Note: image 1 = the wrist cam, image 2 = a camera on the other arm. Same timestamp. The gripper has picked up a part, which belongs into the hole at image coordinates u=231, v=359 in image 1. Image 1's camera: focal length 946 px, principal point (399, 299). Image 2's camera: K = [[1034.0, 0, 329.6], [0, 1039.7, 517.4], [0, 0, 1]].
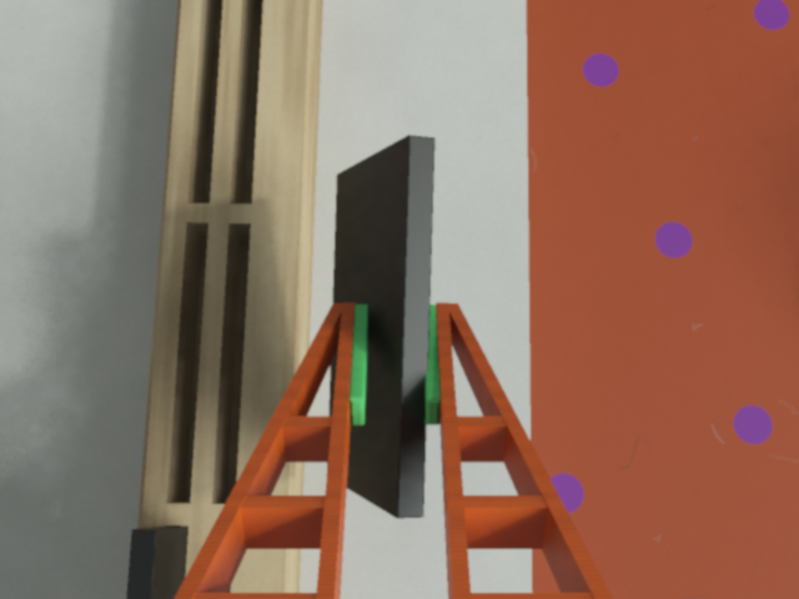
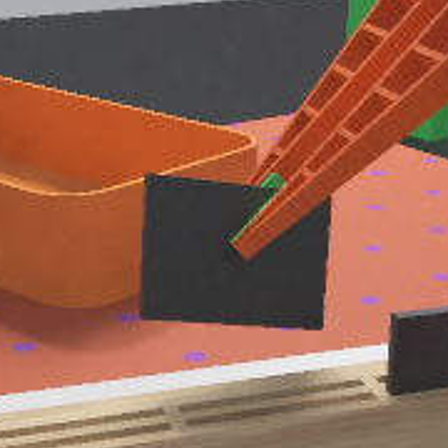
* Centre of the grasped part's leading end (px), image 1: (342, 324)
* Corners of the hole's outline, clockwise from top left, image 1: (228, 223), (250, 223), (235, 504), (211, 504)
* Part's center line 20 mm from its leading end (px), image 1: (377, 325)
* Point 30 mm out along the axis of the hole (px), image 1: (198, 329)
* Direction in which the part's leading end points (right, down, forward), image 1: [-0.33, 0.02, 0.94]
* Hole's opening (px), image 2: (273, 395)
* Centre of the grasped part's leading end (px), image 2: (233, 325)
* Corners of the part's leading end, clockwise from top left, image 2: (139, 318), (317, 330), (322, 331), (142, 319)
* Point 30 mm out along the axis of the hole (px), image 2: (274, 289)
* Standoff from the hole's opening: 12.1 mm
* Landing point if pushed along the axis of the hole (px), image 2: (234, 364)
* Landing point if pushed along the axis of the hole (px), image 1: (346, 336)

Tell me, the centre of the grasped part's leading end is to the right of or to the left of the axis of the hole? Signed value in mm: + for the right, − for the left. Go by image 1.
+21.2

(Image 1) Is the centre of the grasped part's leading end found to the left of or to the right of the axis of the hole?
Right

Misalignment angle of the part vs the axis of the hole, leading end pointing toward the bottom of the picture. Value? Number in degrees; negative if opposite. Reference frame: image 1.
-10

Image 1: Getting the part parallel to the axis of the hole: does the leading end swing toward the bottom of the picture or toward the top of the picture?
Down

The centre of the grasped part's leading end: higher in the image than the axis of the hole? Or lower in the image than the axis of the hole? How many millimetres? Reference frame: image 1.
4.3 mm higher

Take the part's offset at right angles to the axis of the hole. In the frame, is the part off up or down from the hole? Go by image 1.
up

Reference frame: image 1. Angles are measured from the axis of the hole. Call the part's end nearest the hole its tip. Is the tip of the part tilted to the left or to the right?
The tip is tilted to the left.

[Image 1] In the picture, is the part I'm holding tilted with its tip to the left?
Yes

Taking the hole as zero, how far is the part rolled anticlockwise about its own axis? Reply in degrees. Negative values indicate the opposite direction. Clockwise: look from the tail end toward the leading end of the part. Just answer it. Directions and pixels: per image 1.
+1
